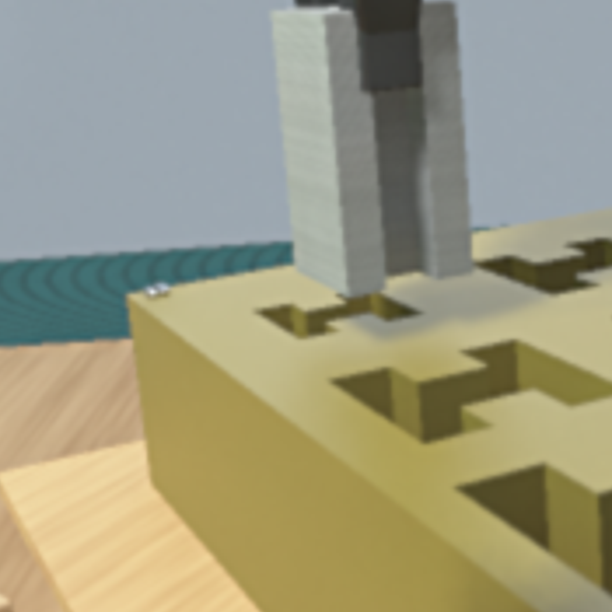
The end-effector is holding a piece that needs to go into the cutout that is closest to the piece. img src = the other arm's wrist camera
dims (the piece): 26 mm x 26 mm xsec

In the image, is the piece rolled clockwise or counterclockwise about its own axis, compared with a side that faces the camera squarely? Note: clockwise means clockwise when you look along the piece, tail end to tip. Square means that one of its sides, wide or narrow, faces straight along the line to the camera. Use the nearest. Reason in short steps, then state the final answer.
Across its tip, its midline runs from (320, 283) to (442, 260)
Square to the camera, that would run from (315, 277) to (449, 266)
So it's rolled about 24° counterclockwise
Final answer: Counterclockwise
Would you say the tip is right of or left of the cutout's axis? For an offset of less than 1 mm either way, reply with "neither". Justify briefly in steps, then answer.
Tip at (382, 272), cutout at (337, 312)
Gap along the axis ≈ 10.0 mm
Pushed straight in, it lands at (386, 321)
Its miss has a component of 48.7 px right
Scale that way ≈ 5.05 px/mm
Offset = 48.7 / 5.05 = 9.6 mm
Final answer: Right
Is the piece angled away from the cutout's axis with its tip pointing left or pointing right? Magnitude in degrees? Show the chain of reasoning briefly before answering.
Tip at (382, 272)
30 mm back along its center line: (370, 117)
If it were straight, that would be at (370, 117)
The difference has a component of 0.1 px right
At about 5.31 px/mm, that's 0.1 / 5.31 = 0.0 mm
Its tail end leans asin(0.0 / 30) = 0° that way
Final answer: 0°
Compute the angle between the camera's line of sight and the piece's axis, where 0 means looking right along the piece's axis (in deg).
76°
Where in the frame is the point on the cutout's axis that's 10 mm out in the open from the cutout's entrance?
(332, 264)
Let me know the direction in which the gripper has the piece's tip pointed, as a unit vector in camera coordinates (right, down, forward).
[0.07, 0.97, 0.22]
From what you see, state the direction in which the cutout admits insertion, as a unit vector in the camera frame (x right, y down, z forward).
[0.07, 0.97, 0.22]
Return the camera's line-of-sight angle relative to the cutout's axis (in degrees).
75°
